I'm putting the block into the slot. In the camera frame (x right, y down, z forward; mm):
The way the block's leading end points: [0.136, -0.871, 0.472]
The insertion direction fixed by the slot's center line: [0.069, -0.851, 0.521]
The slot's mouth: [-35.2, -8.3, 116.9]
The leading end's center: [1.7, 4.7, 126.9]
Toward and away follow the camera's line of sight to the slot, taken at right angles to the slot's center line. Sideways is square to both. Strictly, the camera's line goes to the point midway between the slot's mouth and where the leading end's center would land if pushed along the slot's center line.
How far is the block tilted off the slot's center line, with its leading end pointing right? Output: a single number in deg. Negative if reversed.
3.2

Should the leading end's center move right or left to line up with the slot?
left

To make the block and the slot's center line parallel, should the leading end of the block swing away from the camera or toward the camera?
away

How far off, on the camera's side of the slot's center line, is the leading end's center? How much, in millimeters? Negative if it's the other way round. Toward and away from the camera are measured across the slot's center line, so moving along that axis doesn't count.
-7.5
